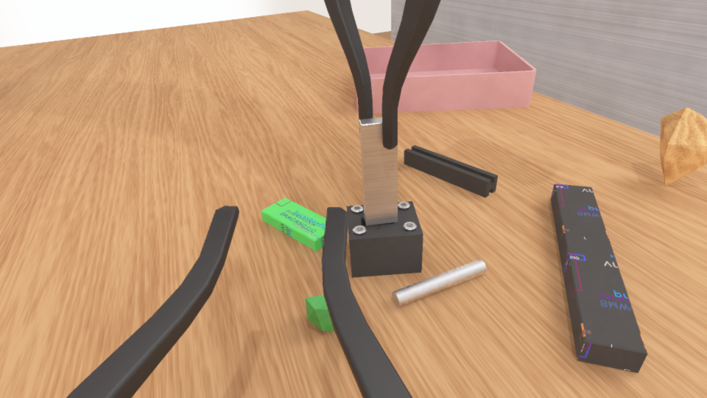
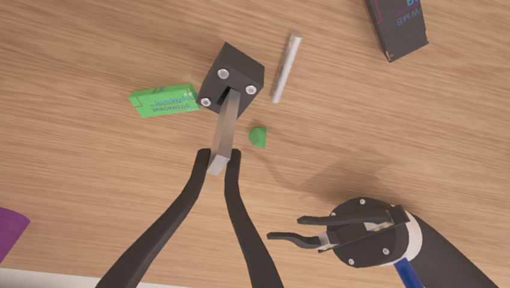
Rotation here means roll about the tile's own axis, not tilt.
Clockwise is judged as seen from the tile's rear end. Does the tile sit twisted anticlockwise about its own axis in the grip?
No
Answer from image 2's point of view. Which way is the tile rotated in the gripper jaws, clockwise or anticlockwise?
Clockwise
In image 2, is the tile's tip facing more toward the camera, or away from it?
Away
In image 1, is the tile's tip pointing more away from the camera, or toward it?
Away
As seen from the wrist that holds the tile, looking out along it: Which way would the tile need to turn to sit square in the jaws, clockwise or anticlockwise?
Anticlockwise
